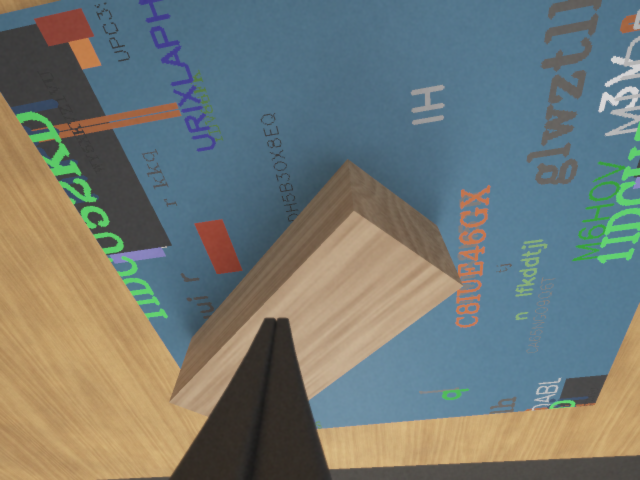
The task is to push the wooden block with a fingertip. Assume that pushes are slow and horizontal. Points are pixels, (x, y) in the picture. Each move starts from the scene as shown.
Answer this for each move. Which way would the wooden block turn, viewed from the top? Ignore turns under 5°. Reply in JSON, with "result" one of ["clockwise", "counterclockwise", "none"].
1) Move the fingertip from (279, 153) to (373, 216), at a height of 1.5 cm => {"result": "clockwise"}
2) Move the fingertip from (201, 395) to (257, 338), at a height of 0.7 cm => {"result": "none"}
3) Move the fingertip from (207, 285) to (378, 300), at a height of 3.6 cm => {"result": "clockwise"}
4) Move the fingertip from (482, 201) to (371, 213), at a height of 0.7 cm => {"result": "counterclockwise"}
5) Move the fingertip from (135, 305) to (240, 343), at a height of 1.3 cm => {"result": "counterclockwise"}
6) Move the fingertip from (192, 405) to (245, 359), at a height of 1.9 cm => {"result": "none"}
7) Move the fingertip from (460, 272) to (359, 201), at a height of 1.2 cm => {"result": "counterclockwise"}
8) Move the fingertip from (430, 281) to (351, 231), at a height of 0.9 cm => {"result": "counterclockwise"}
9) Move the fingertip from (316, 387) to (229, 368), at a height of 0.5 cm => {"result": "clockwise"}
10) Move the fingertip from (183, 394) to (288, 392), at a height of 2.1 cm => {"result": "counterclockwise"}
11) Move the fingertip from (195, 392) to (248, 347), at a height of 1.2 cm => {"result": "none"}
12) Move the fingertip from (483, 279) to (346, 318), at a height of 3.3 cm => {"result": "counterclockwise"}
